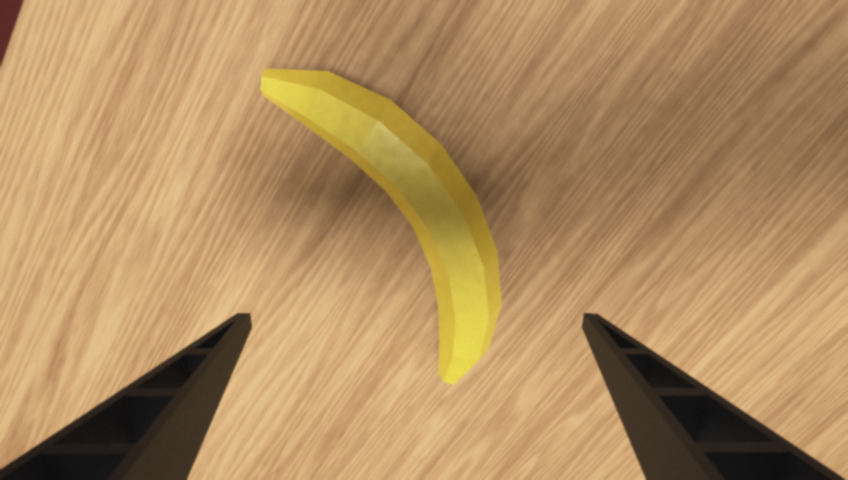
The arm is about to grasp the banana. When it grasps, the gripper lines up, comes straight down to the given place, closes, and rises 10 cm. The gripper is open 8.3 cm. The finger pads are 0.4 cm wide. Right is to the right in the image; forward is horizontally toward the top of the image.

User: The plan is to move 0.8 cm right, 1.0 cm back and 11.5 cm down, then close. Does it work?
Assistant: No.
